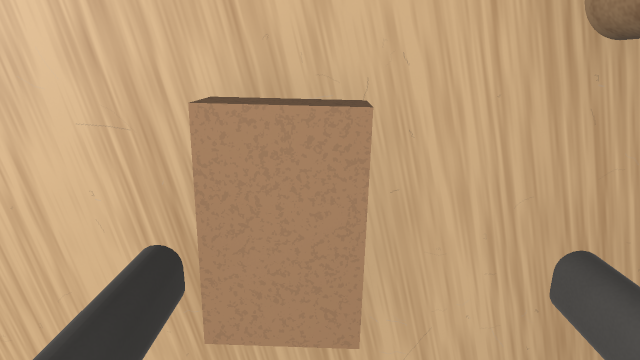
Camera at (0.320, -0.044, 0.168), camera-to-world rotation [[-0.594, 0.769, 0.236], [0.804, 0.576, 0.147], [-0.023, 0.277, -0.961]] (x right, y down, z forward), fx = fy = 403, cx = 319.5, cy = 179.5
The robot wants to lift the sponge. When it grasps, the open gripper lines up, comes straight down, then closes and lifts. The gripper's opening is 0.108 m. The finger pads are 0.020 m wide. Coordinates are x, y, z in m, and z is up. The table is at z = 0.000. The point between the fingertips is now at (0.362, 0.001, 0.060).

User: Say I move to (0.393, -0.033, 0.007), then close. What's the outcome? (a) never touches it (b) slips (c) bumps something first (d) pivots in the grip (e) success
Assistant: e

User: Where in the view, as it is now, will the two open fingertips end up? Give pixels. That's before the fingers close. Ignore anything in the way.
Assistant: (123, 219) and (373, 222)

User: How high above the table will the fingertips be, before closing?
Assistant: 0.007 m

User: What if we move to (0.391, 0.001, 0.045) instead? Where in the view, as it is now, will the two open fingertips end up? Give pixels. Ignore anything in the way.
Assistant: (159, 309) and (467, 314)

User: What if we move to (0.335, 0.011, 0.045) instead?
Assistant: (271, 206) and (609, 210)
